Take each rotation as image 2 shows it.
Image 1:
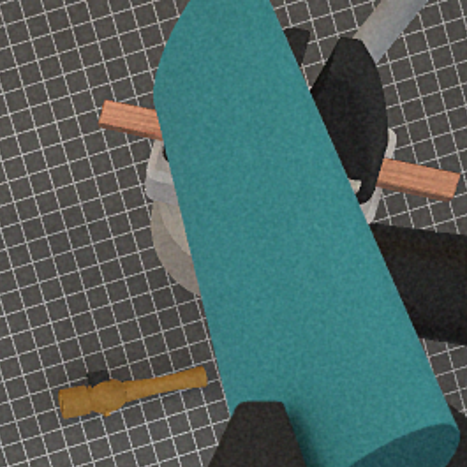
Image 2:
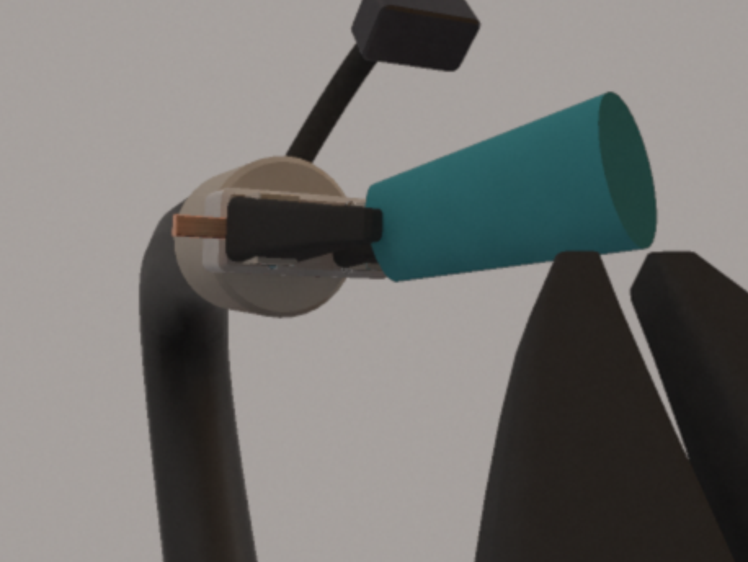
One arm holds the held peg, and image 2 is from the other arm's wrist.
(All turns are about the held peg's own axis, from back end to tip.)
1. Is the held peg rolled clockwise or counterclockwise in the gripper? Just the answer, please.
Counterclockwise
